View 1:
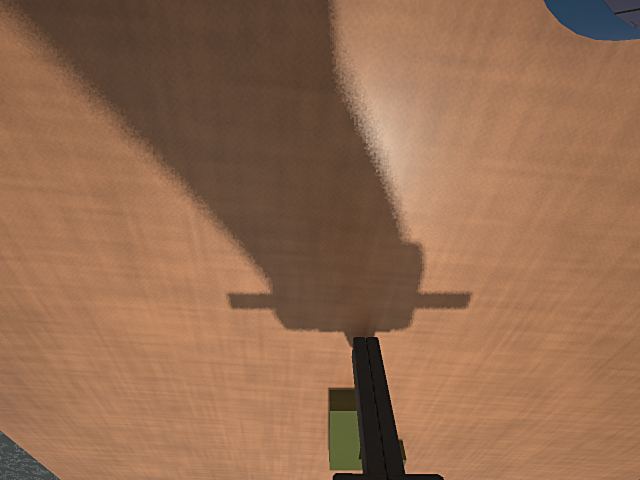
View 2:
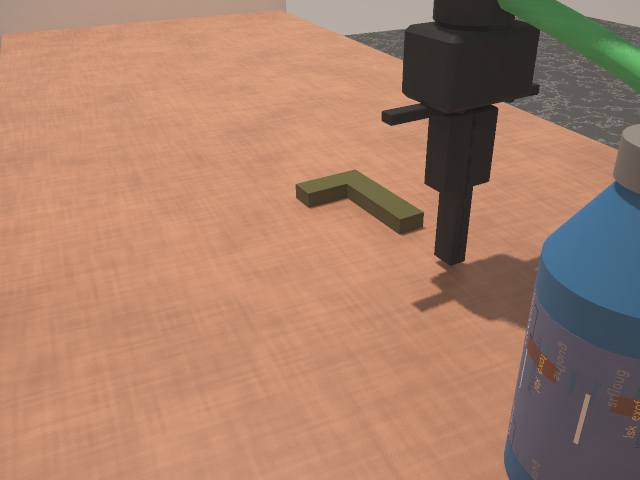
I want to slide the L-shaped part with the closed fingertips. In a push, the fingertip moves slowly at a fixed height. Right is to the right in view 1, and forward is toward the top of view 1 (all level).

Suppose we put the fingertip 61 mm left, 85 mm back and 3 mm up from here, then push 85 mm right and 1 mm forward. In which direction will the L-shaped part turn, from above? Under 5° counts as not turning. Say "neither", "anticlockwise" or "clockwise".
clockwise
